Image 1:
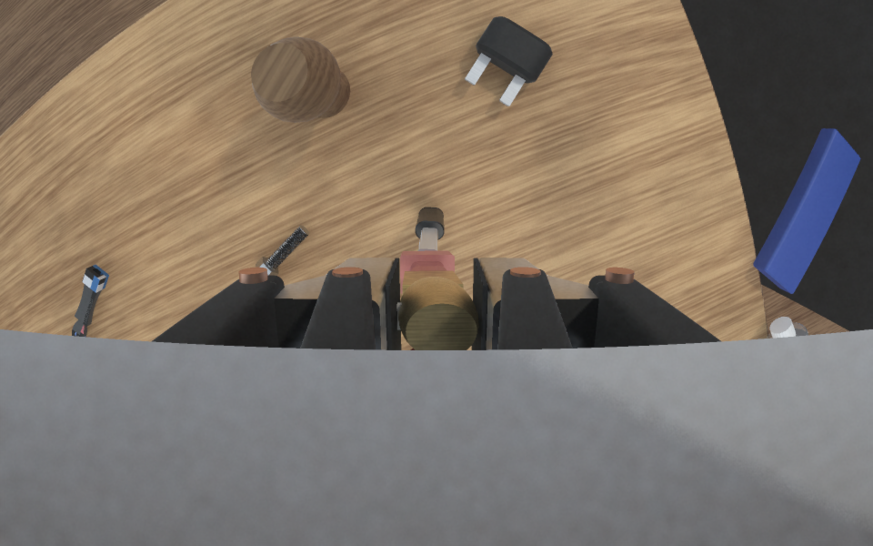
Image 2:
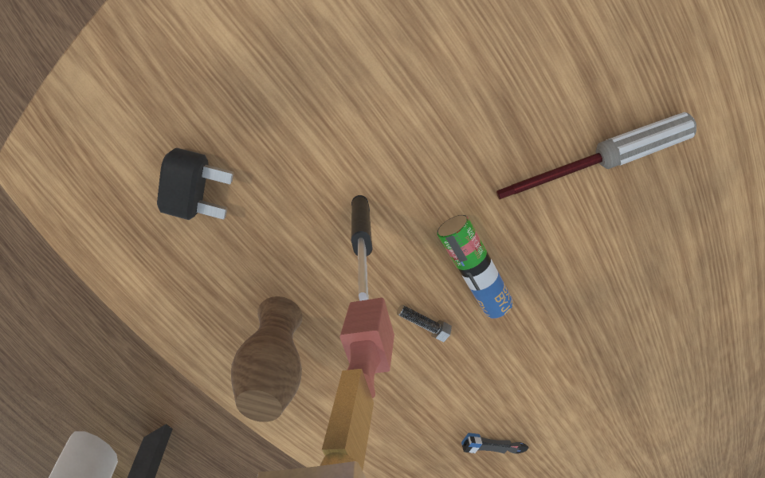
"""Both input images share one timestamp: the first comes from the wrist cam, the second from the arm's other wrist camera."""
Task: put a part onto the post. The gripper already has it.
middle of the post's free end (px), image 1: (427, 253)
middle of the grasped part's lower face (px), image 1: (425, 268)
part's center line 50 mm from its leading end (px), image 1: (430, 288)
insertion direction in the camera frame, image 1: [0.00, -0.26, 0.97]
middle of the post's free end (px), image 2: (363, 300)
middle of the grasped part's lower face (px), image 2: (372, 319)
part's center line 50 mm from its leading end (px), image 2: (350, 426)
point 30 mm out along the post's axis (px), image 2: (365, 351)
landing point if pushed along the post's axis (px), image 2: (371, 299)
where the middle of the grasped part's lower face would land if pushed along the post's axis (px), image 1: (426, 260)

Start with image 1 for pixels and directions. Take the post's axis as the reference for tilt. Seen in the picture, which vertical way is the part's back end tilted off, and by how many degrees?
Up, 8.4°

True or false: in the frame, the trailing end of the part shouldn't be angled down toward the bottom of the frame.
False

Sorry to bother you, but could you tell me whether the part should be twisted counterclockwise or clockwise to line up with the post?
Clockwise

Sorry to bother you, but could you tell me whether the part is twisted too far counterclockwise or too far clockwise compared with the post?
Counterclockwise

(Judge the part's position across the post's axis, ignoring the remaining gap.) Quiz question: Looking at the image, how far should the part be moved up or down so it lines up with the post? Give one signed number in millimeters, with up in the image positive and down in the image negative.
+2.8 mm

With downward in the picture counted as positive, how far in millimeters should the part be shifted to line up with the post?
-2.8 mm

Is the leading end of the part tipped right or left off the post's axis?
left

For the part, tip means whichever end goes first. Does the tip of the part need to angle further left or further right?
Further right

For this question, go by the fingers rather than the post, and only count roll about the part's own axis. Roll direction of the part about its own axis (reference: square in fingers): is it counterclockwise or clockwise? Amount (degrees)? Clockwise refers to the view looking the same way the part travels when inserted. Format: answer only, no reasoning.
counterclockwise, 0.2°

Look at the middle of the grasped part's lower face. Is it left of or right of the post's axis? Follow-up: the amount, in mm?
left, 0.3 mm
